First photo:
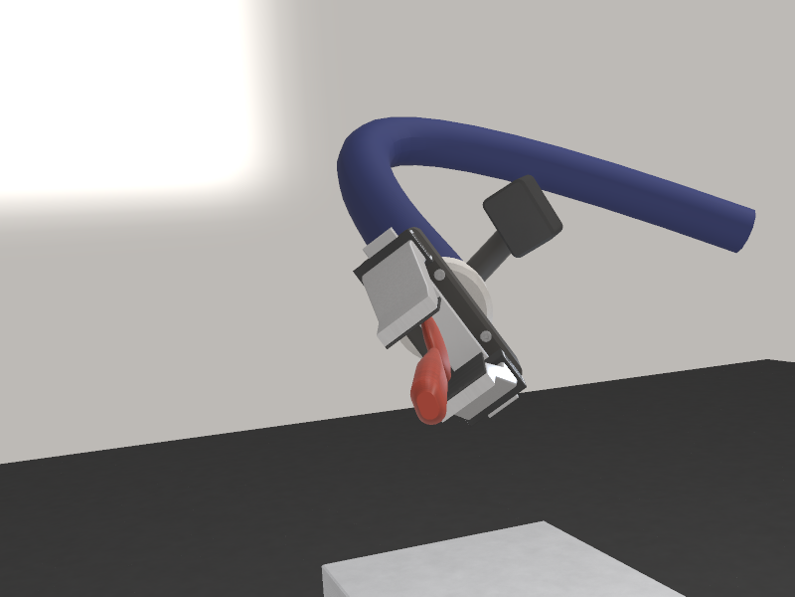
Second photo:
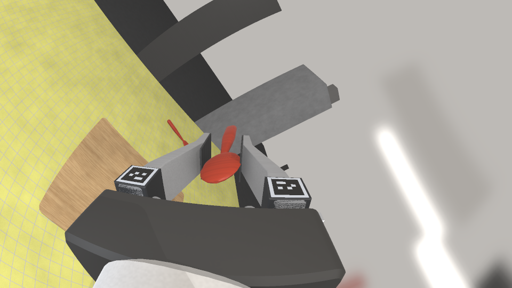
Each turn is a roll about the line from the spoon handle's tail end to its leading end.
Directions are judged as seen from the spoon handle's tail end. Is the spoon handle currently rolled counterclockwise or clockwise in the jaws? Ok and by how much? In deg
Counterclockwise, 16.5°

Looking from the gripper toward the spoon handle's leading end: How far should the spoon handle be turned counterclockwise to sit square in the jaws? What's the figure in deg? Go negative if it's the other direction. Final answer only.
-16.5
